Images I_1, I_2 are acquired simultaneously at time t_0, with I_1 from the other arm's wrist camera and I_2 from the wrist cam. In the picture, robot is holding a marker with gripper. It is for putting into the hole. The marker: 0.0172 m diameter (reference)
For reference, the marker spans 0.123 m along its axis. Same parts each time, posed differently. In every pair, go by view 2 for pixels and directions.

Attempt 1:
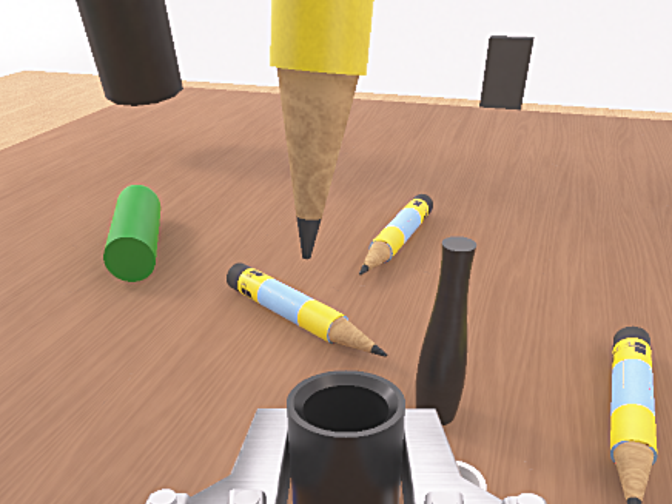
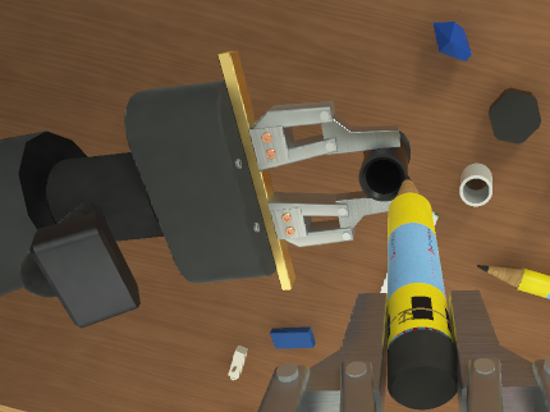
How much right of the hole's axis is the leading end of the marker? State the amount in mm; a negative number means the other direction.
+11.2
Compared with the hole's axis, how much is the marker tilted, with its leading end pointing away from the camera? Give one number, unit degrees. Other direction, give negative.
-5
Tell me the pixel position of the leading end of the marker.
(407, 177)

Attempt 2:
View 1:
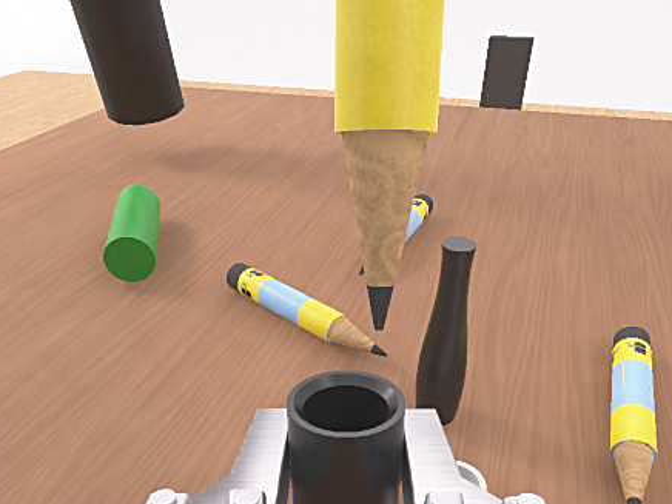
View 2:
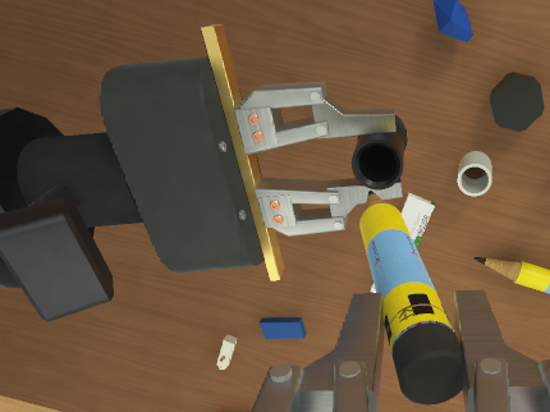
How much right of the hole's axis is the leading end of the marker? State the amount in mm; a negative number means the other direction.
-0.8
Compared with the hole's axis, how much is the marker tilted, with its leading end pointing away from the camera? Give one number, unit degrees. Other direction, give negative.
+3
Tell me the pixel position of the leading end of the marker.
(370, 192)

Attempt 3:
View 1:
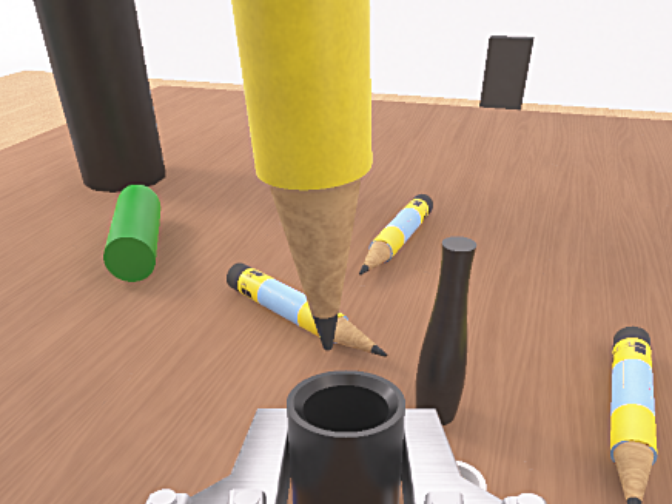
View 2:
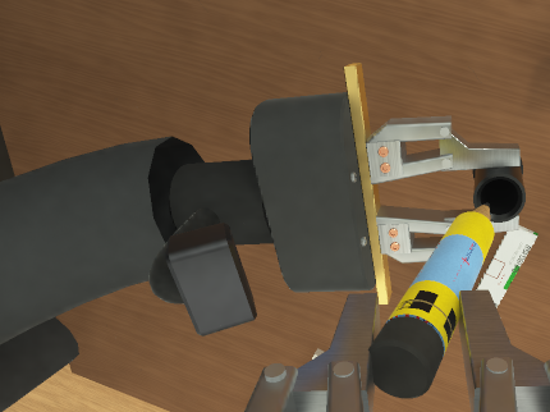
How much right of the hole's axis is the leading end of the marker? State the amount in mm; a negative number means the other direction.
-5.5
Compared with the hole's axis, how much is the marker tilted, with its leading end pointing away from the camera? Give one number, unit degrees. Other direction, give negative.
+2
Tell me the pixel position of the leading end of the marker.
(487, 204)

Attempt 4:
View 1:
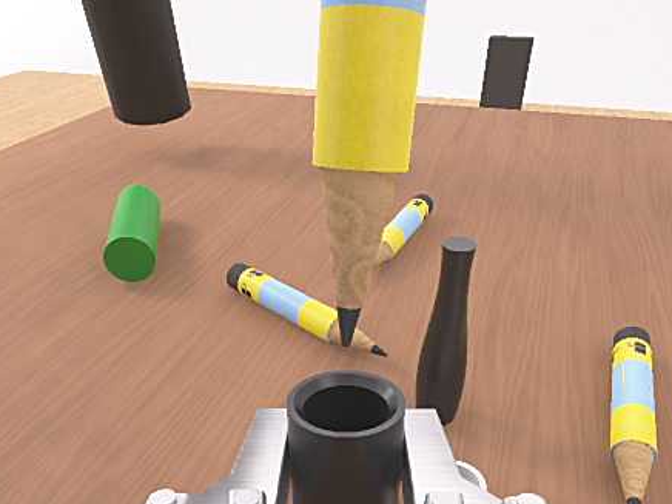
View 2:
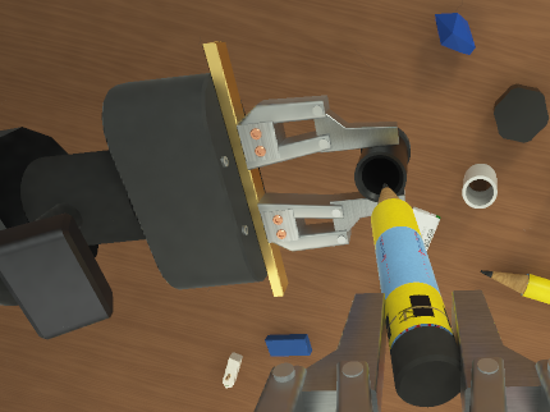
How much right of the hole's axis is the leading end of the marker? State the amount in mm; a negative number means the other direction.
+2.7
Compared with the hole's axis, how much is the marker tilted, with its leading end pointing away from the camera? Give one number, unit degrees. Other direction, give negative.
-2
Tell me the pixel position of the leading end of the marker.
(384, 185)

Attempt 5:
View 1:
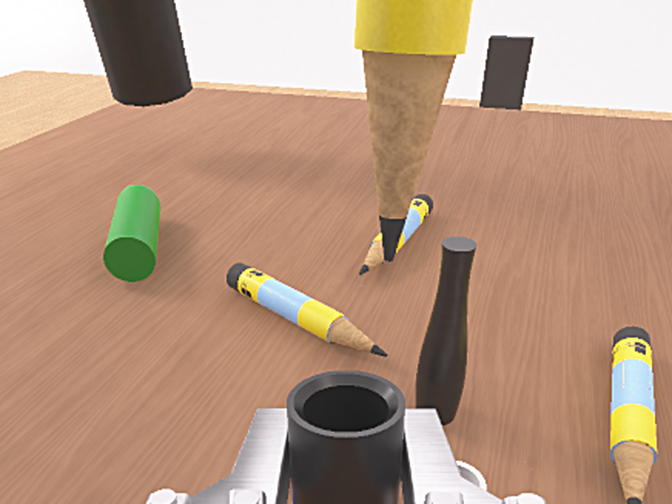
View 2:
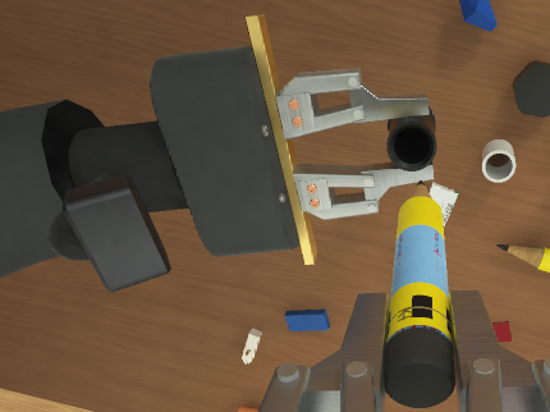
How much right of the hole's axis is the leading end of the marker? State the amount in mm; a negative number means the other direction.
+3.8
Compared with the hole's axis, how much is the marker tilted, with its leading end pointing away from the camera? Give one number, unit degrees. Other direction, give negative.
-3
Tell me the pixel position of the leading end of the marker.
(420, 182)
